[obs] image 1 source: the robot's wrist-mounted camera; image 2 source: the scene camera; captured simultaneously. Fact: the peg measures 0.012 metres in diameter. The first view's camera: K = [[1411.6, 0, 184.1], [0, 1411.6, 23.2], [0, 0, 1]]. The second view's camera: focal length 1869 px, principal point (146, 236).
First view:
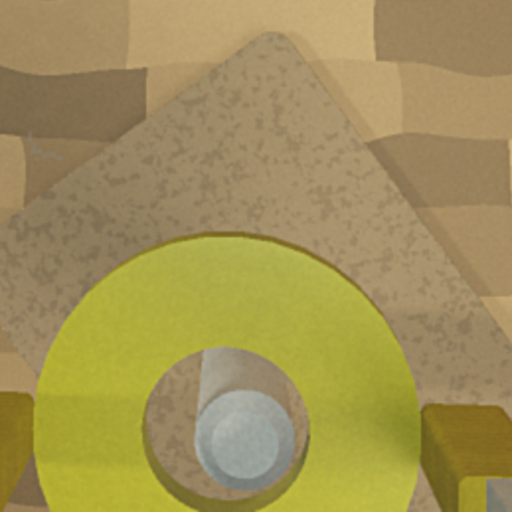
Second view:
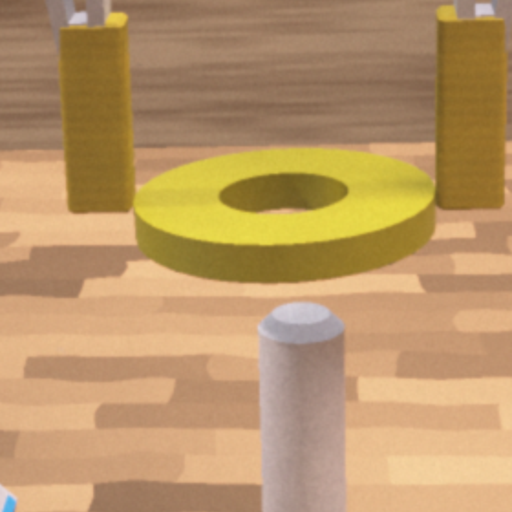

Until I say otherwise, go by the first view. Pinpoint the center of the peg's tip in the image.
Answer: (244, 444)

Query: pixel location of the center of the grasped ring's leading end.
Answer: (227, 418)

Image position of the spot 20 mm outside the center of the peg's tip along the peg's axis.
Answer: (246, 498)

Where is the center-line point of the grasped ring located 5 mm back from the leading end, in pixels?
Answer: (225, 430)

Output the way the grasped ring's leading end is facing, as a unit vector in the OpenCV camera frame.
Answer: [0.06, 0.02, 1.00]

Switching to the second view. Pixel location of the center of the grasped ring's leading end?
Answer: (285, 230)

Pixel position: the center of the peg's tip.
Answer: (301, 313)

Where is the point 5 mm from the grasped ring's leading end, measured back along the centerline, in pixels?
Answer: (283, 196)

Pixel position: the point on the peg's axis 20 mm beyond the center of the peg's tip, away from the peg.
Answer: (298, 175)

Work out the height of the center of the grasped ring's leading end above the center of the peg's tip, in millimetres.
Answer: 10.1

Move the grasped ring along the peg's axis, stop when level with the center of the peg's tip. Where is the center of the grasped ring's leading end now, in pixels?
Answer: (286, 297)

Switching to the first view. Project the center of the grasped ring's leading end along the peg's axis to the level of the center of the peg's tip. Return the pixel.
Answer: (227, 396)

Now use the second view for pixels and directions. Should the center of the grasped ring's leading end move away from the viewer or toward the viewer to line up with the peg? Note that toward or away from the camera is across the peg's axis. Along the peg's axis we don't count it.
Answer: Toward

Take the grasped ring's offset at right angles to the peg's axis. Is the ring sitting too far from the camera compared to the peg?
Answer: Yes

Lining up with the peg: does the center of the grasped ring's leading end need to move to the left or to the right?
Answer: Right

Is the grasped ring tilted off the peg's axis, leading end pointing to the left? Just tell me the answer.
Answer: No

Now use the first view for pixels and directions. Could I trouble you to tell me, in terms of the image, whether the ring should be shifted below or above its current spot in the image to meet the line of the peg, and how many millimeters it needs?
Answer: Below, 5.7 mm

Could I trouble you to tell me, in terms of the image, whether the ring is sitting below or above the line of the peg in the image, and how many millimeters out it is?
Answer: Above, 5.7 mm
